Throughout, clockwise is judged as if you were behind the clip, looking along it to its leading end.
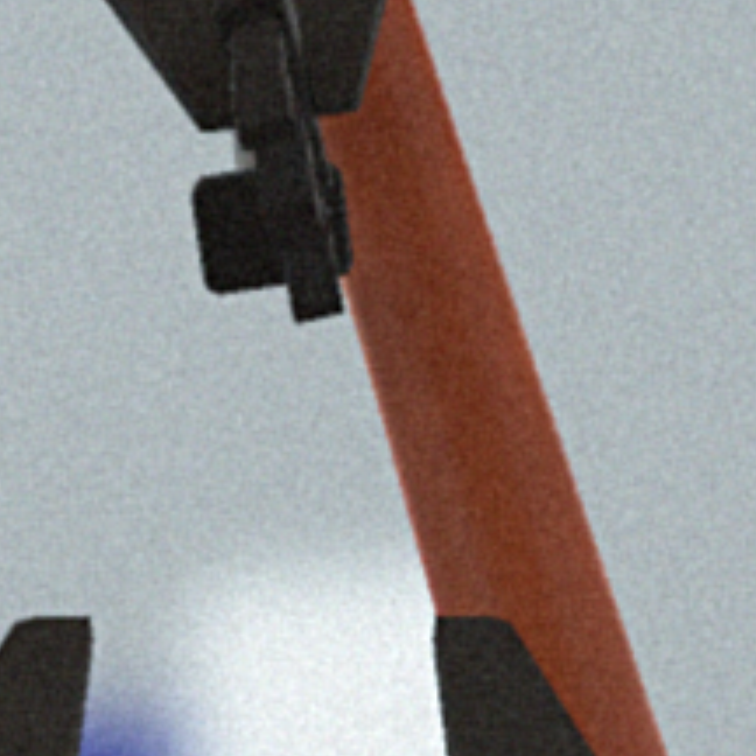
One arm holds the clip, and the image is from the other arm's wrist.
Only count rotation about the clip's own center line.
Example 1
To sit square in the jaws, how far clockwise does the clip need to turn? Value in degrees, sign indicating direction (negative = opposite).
-8.2
